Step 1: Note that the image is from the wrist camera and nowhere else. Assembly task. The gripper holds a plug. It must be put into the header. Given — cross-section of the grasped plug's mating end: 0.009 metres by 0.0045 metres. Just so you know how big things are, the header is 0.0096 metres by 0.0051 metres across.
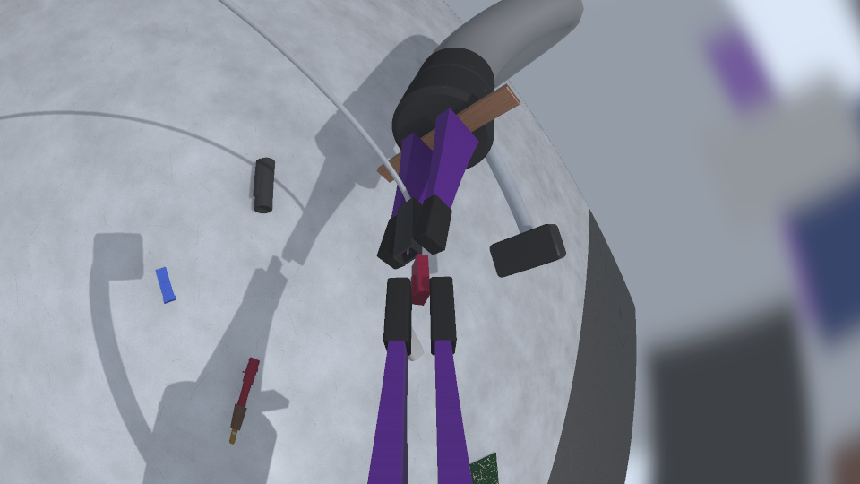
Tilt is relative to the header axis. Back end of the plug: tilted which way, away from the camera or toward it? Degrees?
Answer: Away from the camera, 8°
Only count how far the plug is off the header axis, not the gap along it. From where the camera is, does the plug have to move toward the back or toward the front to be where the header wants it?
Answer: back
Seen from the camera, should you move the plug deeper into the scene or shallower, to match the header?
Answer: Deeper
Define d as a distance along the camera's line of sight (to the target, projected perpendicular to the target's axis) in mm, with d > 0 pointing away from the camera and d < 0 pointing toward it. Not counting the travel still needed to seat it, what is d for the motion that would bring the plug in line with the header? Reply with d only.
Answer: 8.6
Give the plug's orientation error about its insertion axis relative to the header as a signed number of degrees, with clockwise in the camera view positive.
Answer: -32°
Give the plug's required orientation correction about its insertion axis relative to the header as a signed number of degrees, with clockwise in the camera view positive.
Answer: 32°
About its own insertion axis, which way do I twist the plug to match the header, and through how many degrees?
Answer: Clockwise, through 32 degrees.
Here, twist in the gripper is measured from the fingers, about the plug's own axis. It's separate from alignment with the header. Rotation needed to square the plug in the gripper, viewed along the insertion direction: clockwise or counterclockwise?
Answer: Counterclockwise
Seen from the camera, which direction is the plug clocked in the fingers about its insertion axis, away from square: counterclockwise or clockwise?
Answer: clockwise
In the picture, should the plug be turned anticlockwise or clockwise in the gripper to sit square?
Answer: anticlockwise
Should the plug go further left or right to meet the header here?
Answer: left
